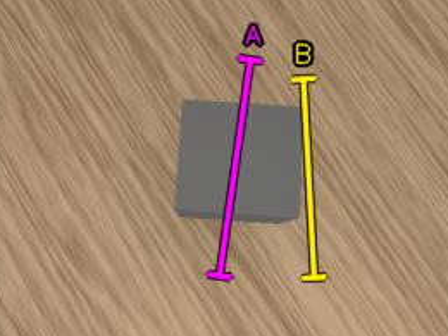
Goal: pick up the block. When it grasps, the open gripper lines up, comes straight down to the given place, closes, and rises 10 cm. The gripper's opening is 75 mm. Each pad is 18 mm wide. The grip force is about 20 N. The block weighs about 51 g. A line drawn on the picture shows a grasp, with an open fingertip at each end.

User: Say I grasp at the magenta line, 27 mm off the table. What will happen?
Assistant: It's held firmly, and lifts cleanly.
